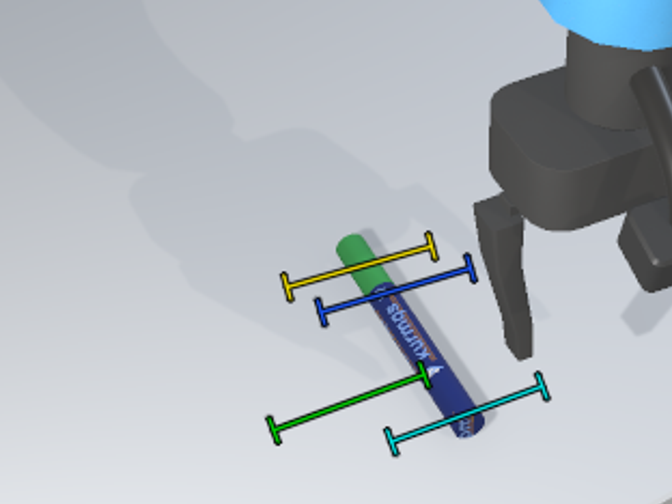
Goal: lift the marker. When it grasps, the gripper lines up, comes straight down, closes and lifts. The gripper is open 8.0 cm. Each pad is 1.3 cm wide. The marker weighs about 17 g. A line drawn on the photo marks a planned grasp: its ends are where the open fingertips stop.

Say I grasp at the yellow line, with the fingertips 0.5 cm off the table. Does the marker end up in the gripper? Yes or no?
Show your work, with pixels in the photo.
Open fingertips: (287, 287) and (431, 246)
Way in: clear.
The fingers overlap it by 1.1 cm from their tips.
Width at the pads: 1.6 cm
Once gripped, the pads press on it head-on.
Weight: about 17 g
Center of mass: (407, 331), 5.7 cm horizontally from the middle of where it's gripped
The pads can hold that.
Answer: Yes
